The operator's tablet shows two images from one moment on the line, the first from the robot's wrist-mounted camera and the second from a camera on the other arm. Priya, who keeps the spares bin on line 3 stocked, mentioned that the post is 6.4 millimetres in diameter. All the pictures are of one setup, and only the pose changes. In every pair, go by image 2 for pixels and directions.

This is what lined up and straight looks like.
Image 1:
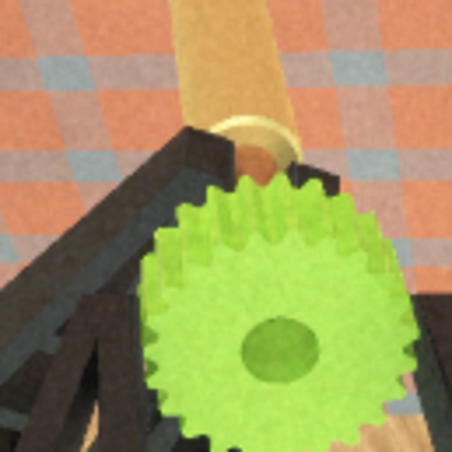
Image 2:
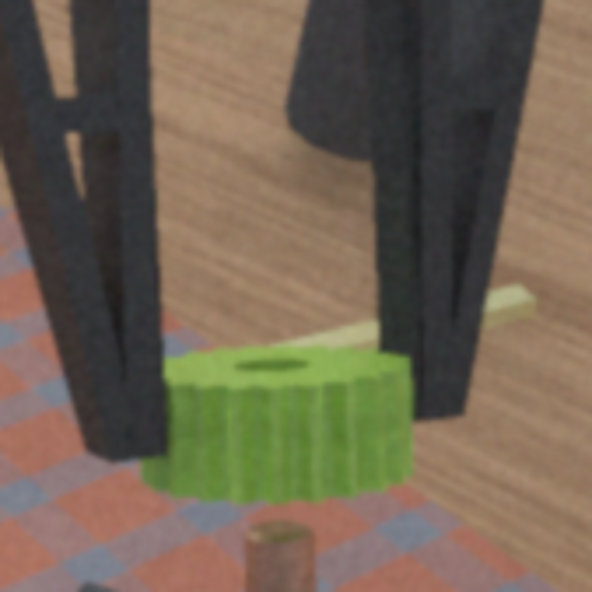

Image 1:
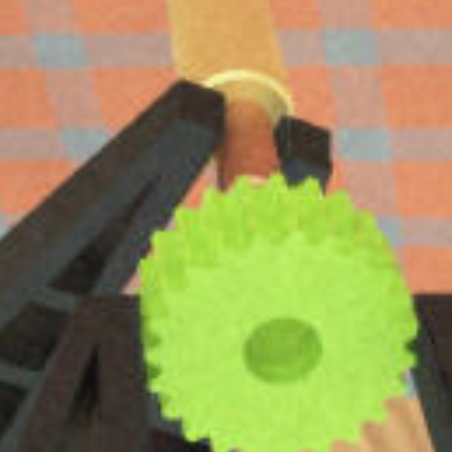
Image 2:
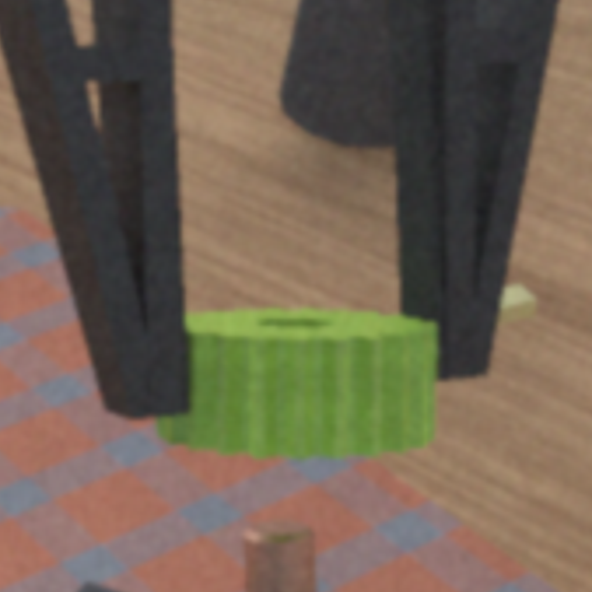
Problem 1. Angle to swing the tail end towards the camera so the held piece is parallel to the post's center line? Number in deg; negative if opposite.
1
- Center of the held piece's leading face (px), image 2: (294, 434)
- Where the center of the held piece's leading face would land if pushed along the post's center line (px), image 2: (298, 534)
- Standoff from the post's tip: 9 mm
